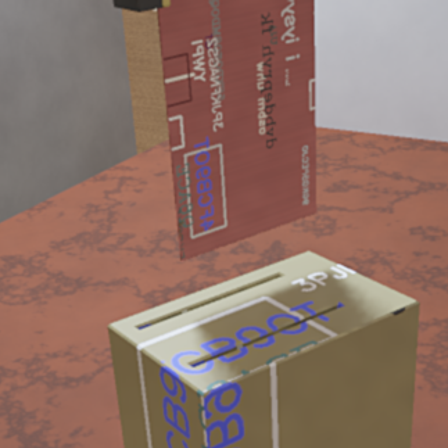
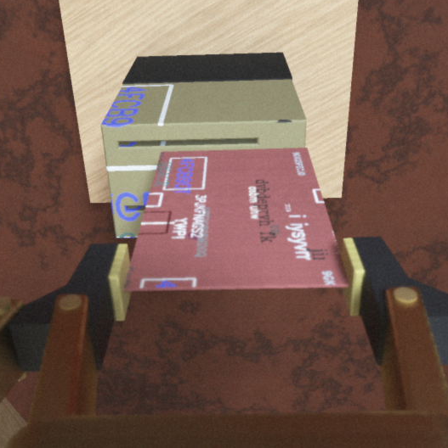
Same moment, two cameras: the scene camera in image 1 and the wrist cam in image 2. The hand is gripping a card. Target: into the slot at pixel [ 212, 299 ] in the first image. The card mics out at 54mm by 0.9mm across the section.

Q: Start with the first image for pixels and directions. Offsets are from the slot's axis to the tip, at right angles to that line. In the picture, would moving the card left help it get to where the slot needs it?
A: Yes
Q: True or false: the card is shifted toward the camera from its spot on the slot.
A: False
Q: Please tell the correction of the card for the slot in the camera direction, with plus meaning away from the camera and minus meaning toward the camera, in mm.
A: -12.7 mm
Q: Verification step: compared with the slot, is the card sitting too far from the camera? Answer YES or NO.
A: YES
